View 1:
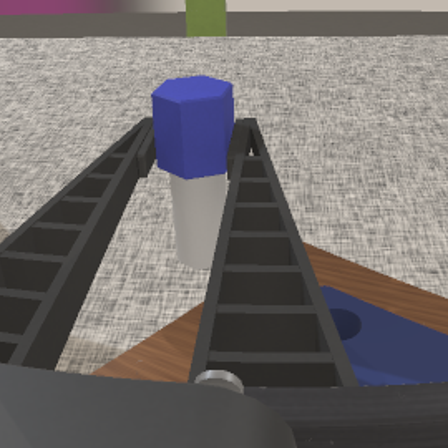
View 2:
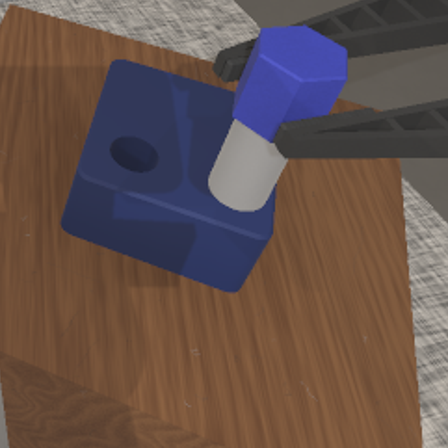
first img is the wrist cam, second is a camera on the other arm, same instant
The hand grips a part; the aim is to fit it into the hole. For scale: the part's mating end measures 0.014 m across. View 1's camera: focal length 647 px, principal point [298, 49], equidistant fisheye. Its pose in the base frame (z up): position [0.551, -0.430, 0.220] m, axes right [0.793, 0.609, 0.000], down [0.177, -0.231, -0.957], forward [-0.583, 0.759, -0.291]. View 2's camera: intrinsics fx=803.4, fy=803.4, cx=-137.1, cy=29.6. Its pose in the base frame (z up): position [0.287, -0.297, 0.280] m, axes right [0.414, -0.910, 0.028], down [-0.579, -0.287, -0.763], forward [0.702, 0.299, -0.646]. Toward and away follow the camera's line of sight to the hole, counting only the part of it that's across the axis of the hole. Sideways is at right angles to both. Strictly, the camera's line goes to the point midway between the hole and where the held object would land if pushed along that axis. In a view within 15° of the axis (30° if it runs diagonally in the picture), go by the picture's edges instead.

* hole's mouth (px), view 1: [336, 324]
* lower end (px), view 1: [203, 253]
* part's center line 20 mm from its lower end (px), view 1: [198, 187]
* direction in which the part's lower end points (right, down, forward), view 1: [0.00, 0.96, 0.27]
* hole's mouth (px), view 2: [134, 153]
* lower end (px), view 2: [237, 188]
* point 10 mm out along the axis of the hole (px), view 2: [142, 131]
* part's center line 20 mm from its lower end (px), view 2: [263, 135]
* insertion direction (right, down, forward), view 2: [-0.03, 0.76, 0.65]
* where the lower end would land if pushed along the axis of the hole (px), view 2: [205, 250]
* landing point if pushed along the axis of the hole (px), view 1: [210, 328]

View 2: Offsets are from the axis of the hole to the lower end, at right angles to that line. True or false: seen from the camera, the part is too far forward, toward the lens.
True
